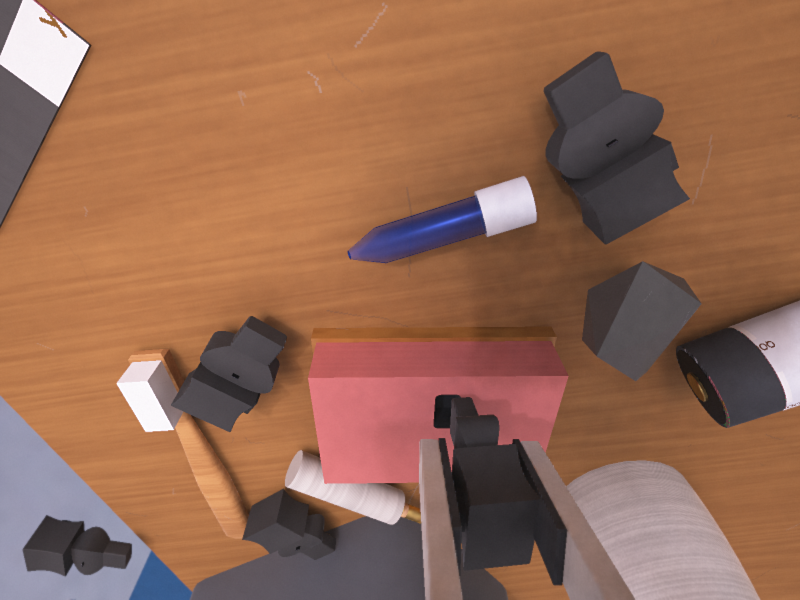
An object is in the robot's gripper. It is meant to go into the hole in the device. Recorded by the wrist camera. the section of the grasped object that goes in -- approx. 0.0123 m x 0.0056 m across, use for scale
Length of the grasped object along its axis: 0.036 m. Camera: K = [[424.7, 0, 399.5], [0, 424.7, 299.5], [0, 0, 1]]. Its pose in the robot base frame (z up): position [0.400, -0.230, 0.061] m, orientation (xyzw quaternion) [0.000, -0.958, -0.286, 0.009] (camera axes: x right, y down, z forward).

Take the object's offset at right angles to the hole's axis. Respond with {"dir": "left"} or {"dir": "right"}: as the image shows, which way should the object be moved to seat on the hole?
{"dir": "left"}
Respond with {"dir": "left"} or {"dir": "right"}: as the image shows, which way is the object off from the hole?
{"dir": "right"}
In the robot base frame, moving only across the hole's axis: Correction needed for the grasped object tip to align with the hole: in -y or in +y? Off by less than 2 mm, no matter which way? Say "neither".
+y
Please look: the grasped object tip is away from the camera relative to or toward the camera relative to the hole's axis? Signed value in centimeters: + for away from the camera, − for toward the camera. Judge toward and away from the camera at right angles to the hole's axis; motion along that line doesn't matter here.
-0.3
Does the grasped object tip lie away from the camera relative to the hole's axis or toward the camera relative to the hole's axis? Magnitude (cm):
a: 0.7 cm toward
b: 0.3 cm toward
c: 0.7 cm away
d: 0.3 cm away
b
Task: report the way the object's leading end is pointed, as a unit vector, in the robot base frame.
[0.08, 0.13, -0.99]
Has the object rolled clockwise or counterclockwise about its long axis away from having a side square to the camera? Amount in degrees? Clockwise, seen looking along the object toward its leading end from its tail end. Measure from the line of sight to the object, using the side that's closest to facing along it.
18° clockwise
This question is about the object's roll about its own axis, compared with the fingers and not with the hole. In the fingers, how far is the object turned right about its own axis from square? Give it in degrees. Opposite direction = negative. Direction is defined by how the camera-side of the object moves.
-1
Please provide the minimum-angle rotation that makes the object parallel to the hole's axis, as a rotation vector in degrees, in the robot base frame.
[-8, 5, 0]
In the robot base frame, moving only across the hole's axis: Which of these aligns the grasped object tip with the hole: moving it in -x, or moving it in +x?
+x
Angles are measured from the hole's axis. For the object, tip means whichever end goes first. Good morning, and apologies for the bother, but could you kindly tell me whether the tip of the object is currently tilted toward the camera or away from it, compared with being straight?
Away
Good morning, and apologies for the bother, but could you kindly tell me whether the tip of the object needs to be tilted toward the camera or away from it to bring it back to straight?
Toward
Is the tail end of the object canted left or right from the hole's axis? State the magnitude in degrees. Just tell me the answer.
6° right
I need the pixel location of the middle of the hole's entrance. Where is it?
[446, 412]
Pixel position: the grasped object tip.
[460, 414]
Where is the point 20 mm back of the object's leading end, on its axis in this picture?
[479, 472]
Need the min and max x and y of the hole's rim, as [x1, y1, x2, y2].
[433, 394, 461, 428]
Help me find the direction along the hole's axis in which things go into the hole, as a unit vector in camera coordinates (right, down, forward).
[-0.02, -0.55, 0.84]
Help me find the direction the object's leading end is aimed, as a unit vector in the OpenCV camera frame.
[-0.10, -0.43, 0.90]
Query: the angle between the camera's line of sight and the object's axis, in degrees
43
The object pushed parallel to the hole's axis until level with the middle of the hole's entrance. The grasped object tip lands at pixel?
[458, 402]
